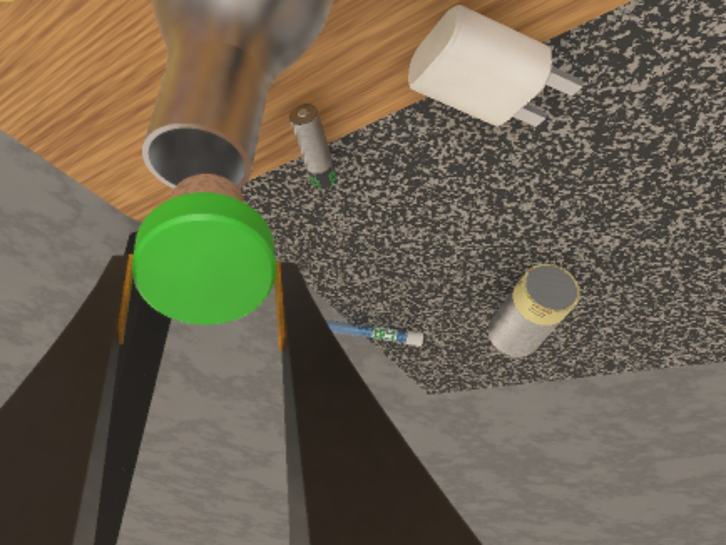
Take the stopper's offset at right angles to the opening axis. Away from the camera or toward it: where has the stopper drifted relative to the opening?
Away from it
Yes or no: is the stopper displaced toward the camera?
No
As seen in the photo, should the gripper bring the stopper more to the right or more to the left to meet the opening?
It should bring it more to the left.
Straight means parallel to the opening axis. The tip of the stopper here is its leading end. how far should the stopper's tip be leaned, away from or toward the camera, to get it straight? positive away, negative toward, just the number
-20°
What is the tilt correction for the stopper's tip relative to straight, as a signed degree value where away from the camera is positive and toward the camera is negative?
-20°
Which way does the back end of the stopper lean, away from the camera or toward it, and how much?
Toward the camera, 20 degrees.
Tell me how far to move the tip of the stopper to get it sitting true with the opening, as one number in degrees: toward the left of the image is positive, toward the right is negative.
-6°
